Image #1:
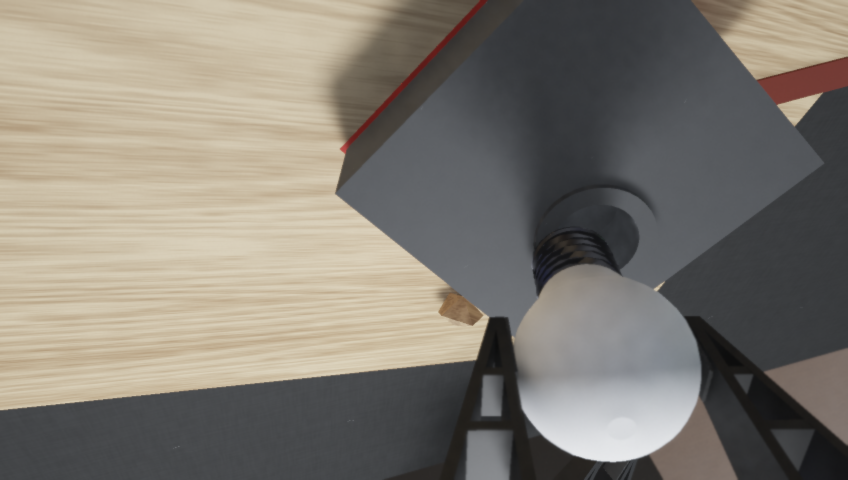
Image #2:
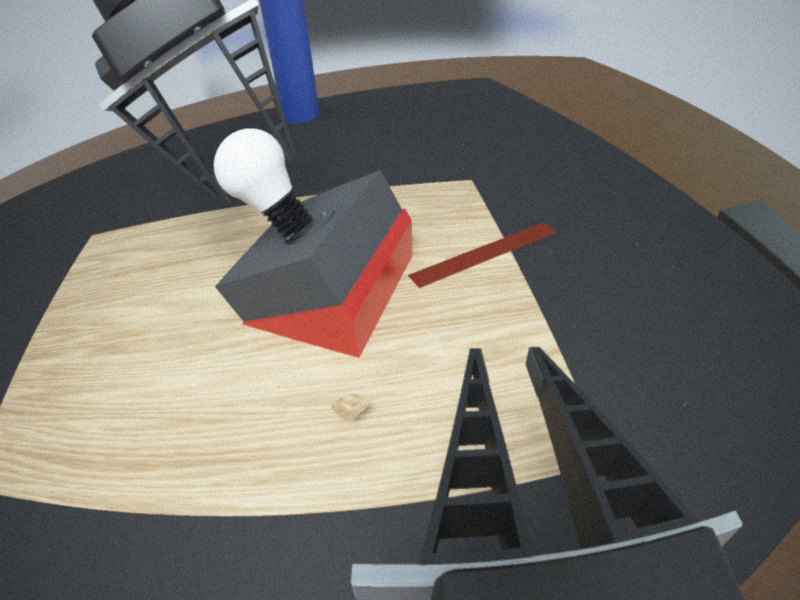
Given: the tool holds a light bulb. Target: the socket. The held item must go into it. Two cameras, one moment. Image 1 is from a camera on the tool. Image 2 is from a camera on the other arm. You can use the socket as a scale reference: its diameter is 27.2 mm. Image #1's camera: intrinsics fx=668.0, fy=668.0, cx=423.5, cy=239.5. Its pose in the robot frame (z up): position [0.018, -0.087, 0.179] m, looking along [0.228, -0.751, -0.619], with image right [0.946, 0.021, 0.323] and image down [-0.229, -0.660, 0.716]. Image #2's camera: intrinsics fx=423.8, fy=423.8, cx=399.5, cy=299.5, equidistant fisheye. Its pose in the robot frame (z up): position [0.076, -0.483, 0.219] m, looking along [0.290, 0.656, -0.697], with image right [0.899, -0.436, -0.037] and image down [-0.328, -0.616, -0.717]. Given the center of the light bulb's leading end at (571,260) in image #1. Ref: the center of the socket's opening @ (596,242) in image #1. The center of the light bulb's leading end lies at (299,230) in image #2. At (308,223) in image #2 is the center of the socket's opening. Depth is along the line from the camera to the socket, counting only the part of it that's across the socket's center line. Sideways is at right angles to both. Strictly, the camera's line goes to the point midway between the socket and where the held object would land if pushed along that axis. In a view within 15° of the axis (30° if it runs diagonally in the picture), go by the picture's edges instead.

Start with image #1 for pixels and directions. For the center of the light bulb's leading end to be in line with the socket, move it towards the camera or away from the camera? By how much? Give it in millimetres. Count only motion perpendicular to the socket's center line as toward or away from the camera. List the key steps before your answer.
Image #1: leading end at (571,260), socket at (596,242)
Image #2: leading end at (299,230), socket at (308,223)
Let g be the gap along the axis, d the offset away from image #1's camera, and s the offset to the right in image #1
s ≈ -9.2 mm
In image #1 it looks 2.3 mm out along the axis: 0.55 g + 0.83 d + 0.03 s = 2.3
In image #2 it looks -0.4 mm out along the axis: 0.97 g - 0.24 d + 0.1 s = -0.4
Solving: g = 1.1 mm, d = 2.4 mm
Answer: 2.4 mm towards

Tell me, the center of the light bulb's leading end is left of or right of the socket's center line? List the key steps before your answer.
Leading end at (571,260), socket at (596,242)
Gap along the axis ≈ 1.1 mm
Pushed straight in, it lands at (570,258)
Its miss has a component of 29.5 px left
Scale that way ≈ 3.21 px/mm
Offset = 29.5 / 3.21 = 9.2 mm
Answer: Left

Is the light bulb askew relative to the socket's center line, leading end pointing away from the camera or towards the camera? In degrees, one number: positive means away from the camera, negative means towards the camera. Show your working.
Leading end at (571,260)
50 mm back along its center line: (599,354)
If it were straight, that would be at (608,364)
The difference has a component of 11.7 px towards the camera
At about 3.0 px/mm, that's 11.7 / 3.0 = 3.9 mm
Its back end leans asin(3.9 / 50) = 4° that way, so its leading end points away from the camera
Answer: 4

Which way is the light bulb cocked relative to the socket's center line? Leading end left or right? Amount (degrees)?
1° right

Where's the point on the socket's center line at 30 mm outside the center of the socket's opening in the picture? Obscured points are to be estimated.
(619,297)

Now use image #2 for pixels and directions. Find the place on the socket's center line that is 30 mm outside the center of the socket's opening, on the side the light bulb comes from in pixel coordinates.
(283,187)

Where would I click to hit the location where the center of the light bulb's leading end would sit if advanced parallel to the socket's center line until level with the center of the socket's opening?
(300,232)

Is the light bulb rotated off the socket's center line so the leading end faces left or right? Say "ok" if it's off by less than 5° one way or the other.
ok

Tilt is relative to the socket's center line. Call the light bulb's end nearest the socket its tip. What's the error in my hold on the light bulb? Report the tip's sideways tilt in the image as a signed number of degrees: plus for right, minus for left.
3°
